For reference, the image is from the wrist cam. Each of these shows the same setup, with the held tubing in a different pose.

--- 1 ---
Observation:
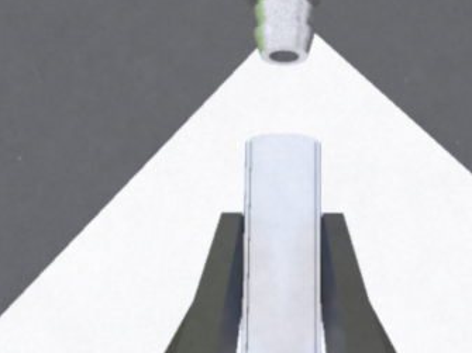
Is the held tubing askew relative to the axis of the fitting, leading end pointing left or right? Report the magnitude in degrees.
0°

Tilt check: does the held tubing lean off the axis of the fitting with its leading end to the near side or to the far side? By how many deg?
0°

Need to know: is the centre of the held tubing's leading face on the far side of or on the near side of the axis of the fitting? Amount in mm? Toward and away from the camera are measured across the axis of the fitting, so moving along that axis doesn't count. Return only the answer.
0.0 mm

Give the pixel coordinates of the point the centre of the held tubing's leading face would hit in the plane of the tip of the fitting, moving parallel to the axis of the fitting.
[284, 56]

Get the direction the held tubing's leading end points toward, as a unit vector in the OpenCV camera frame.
[0.00, -0.97, 0.22]

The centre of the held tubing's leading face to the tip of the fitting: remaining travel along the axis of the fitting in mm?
20.0 mm

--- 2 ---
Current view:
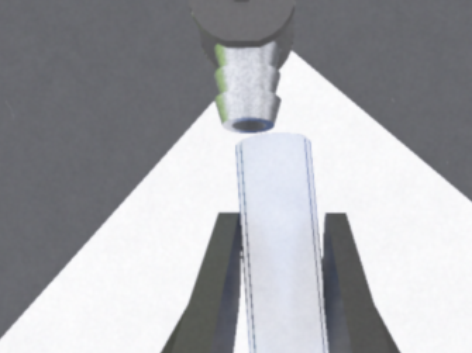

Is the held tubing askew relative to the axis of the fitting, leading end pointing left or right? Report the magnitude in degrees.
Left, 3°

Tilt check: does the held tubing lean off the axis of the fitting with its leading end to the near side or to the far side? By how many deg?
Far side, 1°

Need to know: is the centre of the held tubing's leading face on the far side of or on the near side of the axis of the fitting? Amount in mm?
Far side, 8.8 mm

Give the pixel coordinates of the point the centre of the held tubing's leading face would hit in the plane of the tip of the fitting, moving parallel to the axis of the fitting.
[272, 138]

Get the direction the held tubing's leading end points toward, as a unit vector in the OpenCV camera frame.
[-0.09, -0.97, 0.23]

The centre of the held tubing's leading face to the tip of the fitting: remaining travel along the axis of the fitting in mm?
1.2 mm

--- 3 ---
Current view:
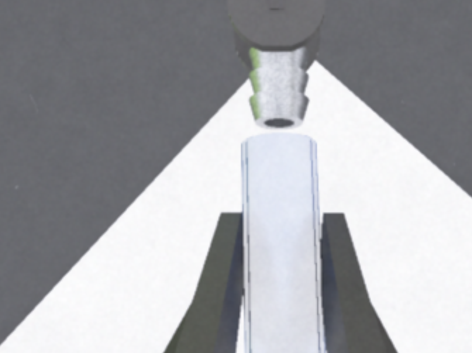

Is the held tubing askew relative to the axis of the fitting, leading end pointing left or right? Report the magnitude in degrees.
Left, 2°

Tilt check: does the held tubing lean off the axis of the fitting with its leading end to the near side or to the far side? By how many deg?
Far side, 1°

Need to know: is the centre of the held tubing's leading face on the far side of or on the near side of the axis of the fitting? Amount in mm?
Near side, 3.5 mm

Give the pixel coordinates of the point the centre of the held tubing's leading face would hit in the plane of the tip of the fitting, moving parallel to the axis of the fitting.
[278, 118]

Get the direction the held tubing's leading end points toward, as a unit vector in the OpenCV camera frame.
[-0.04, -0.97, 0.23]

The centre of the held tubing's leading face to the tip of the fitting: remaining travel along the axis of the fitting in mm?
5.7 mm

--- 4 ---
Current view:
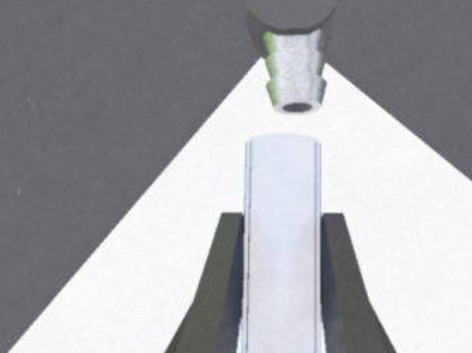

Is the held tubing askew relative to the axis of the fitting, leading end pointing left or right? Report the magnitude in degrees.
Right, 3°

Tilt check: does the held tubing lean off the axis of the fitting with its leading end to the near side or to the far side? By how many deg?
0°

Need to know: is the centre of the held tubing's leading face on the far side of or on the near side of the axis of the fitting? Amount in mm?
Near side, 0.9 mm

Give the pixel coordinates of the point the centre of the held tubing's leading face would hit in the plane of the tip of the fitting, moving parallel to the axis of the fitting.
[281, 107]

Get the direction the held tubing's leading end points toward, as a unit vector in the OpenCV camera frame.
[0.00, -0.97, 0.22]

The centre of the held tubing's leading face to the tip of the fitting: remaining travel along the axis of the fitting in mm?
8.2 mm

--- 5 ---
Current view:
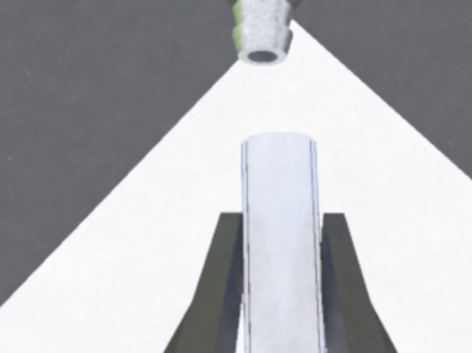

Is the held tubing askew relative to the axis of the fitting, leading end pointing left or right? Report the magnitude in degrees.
Left, 2°

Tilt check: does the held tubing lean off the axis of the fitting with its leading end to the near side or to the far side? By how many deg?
Far side, 3°

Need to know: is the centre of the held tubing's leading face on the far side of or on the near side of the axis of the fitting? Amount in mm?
Far side, 1.9 mm

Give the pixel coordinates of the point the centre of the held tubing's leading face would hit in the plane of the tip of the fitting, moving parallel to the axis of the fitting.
[279, 60]

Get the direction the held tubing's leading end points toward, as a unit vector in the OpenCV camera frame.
[-0.04, -0.96, 0.26]

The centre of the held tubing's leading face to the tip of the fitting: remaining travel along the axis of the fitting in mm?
19.3 mm

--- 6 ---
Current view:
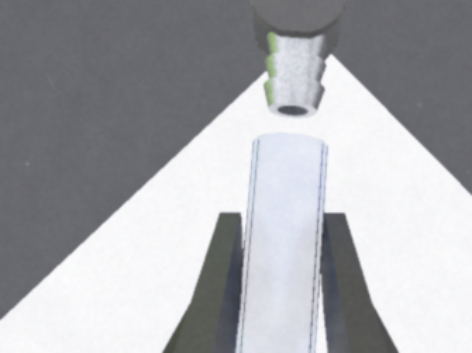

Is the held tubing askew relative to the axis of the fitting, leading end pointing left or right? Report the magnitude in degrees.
0°

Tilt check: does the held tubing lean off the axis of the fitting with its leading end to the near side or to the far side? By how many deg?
0°

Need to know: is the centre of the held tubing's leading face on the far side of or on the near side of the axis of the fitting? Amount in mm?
Far side, 0.1 mm

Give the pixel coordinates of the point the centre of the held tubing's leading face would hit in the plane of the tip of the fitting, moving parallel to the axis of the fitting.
[293, 110]

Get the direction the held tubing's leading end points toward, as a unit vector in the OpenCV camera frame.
[0.06, -0.97, 0.23]

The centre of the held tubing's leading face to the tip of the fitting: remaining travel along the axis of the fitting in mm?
7.5 mm

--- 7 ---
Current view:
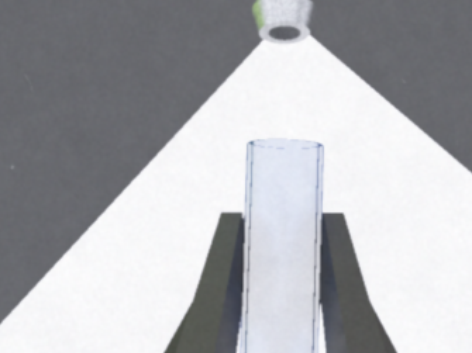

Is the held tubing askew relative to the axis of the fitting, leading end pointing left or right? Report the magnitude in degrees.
Right, 3°

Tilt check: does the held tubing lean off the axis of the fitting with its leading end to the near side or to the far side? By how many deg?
Near side, 10°

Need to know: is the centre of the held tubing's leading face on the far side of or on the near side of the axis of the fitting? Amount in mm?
Far side, 4.8 mm

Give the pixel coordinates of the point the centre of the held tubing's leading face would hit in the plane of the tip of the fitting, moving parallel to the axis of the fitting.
[283, 43]

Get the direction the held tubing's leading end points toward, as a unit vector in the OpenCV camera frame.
[0.03, -1.00, 0.07]

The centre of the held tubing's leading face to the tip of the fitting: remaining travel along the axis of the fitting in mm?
23.1 mm

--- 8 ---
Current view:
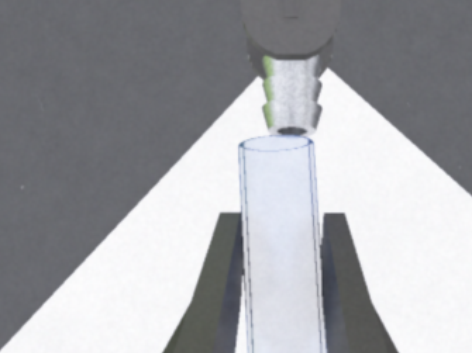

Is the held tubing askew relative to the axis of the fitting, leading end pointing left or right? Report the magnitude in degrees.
Left, 4°

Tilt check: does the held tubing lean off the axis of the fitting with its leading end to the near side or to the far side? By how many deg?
Near side, 4°

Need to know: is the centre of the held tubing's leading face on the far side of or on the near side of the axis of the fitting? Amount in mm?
Near side, 4.8 mm

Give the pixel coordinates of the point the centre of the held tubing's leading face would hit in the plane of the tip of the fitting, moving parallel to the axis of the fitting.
[276, 124]

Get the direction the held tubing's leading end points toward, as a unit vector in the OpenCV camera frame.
[-0.06, -0.99, 0.16]

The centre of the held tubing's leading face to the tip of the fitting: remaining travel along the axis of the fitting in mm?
4.2 mm
